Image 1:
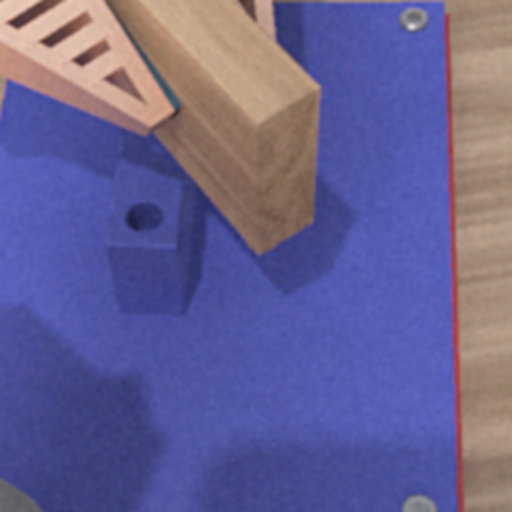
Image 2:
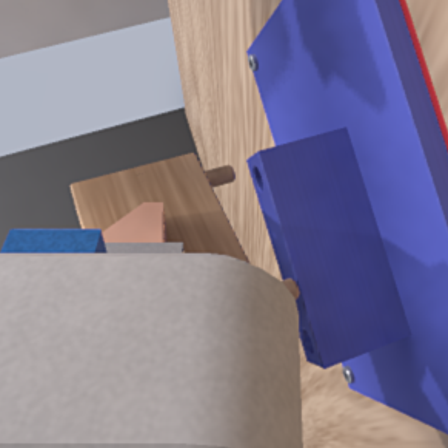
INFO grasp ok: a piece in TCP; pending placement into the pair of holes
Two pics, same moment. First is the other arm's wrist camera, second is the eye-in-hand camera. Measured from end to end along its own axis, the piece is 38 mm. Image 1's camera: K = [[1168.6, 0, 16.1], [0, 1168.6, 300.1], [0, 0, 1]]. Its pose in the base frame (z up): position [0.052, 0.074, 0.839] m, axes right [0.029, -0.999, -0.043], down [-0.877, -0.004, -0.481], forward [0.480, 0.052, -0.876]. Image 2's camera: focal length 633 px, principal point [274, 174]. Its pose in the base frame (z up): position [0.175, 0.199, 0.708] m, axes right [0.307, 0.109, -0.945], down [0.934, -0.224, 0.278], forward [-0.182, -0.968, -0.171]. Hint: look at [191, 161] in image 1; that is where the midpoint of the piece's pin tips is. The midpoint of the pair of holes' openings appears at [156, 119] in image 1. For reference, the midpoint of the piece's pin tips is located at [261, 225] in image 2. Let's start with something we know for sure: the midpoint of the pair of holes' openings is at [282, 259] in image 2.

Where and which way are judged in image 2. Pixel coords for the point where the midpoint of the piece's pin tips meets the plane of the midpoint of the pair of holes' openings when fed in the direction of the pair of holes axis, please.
[263, 225]
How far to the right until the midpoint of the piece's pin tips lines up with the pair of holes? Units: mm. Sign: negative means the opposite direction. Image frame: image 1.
-5.0
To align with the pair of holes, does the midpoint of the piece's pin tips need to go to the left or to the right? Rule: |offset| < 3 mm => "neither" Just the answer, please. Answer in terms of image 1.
left
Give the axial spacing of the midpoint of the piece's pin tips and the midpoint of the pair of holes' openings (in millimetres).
0.5
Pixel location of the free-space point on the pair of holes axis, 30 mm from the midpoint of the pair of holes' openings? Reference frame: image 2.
[147, 304]
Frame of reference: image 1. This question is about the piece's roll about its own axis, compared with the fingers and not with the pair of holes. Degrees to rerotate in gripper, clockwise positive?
-4°
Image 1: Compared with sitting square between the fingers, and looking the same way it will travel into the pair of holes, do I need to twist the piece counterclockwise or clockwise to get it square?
counterclockwise
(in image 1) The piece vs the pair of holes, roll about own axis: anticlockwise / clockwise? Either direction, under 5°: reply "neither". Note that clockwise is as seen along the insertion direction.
anticlockwise
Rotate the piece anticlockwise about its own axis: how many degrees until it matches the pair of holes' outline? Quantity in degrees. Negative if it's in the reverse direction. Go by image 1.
-38
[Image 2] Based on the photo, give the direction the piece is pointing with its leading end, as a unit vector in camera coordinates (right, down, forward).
[0.92, -0.25, 0.31]
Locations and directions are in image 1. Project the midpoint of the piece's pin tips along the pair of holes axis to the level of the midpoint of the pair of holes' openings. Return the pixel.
[191, 163]
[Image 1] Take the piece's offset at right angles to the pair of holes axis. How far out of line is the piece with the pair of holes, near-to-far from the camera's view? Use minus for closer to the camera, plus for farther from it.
-9.2 mm
